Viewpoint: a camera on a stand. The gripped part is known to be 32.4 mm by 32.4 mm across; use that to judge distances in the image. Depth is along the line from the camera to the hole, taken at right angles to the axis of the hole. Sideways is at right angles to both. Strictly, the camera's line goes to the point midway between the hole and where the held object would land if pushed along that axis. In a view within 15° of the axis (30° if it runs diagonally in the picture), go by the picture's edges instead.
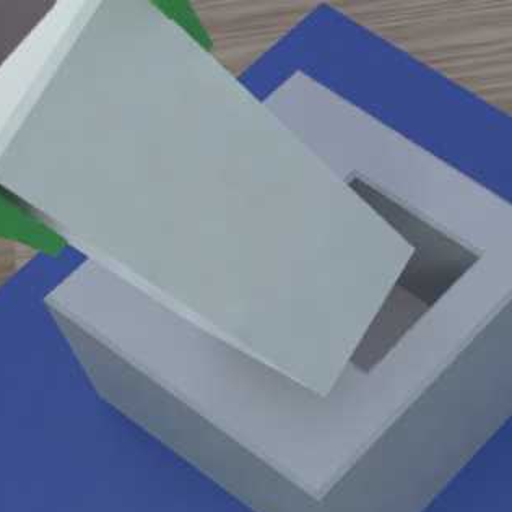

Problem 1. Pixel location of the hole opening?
[360, 268]

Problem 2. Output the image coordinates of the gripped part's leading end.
[307, 289]

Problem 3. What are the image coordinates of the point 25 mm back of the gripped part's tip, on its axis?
[245, 242]

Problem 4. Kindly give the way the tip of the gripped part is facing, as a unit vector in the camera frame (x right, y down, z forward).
[0.24, 0.28, 0.93]

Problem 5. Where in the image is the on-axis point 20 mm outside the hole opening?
[342, 208]

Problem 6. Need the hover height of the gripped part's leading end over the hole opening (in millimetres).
10.0 mm

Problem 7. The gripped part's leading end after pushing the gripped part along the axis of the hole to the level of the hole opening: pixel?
[317, 318]

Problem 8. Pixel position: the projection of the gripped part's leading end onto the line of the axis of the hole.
[351, 239]

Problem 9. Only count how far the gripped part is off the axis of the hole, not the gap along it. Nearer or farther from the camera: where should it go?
farther

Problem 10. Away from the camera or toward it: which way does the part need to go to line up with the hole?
away

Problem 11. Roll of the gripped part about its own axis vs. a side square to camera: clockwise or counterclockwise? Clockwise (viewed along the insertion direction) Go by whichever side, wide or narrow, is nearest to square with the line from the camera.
counterclockwise

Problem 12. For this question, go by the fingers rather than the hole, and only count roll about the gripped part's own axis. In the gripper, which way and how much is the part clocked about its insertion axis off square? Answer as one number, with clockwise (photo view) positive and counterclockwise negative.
-5°

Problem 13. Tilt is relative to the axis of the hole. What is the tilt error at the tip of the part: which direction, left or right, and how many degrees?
Right, 17°

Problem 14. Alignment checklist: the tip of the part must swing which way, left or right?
left

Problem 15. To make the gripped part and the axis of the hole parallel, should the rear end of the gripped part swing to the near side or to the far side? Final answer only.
far side

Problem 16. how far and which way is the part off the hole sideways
10.9 mm left

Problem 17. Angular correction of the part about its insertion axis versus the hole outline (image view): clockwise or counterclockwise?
clockwise

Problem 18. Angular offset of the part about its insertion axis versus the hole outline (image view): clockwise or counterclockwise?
counterclockwise
